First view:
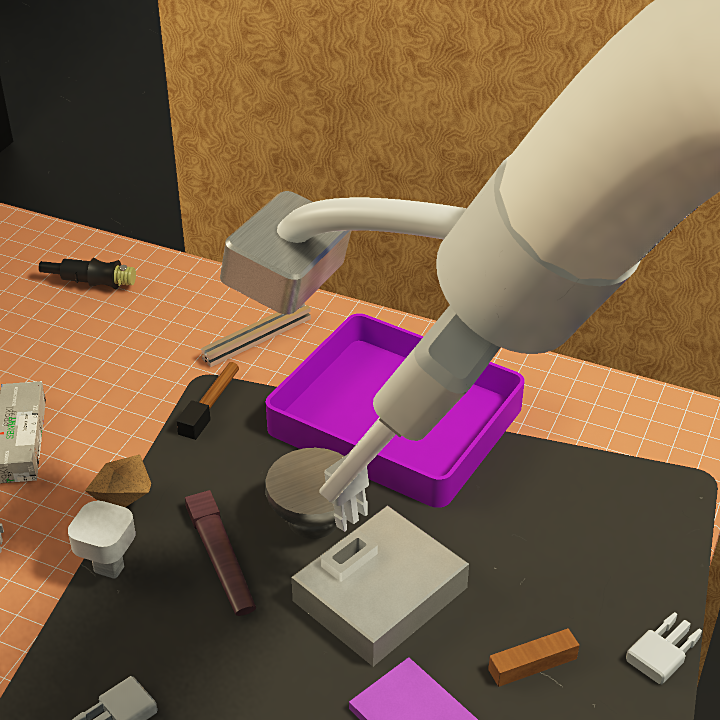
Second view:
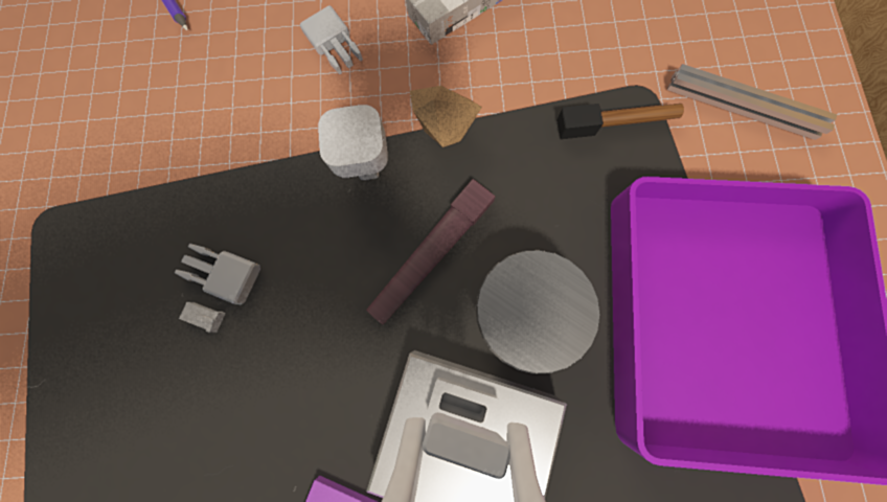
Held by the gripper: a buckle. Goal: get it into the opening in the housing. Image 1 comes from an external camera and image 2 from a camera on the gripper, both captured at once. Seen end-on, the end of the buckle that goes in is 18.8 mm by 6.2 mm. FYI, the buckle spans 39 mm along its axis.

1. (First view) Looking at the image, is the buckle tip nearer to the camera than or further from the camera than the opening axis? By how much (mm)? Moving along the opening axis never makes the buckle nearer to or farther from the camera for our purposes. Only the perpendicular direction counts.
2 mm nearer

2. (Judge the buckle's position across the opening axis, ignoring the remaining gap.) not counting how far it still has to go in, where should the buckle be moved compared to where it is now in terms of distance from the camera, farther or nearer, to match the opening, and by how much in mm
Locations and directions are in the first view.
farther, 2 mm

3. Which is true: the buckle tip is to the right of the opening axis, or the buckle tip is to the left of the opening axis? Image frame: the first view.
right

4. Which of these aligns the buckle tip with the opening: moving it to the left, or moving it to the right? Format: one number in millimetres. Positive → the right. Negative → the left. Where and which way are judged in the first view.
-2

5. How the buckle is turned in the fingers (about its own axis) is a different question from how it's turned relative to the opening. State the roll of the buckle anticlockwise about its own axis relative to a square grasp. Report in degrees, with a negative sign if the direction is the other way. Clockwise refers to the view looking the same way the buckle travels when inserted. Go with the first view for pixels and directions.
-15

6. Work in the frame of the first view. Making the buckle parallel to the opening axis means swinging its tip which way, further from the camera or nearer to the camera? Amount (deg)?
5 deg further
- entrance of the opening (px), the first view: (349, 550)
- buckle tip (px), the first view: (352, 520)
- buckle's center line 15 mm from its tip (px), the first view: (349, 498)
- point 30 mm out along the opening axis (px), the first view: (349, 512)
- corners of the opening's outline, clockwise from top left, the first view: (330, 557), (357, 537), (367, 544), (340, 565)
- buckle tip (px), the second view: (461, 429)
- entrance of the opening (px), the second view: (462, 407)
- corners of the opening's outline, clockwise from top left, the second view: (442, 391), (488, 406), (483, 424), (437, 409)
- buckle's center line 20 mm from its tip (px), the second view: (463, 438)
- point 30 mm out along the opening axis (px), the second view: (463, 425)
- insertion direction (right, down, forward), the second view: [0.04, 0.20, 0.98]
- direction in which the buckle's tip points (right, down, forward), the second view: [0.00, 0.32, 0.95]
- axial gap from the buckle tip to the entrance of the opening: 26 mm
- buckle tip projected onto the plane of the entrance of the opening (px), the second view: (461, 413)
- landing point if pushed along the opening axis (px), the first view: (352, 553)

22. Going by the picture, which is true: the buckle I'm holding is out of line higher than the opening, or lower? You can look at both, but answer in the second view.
lower
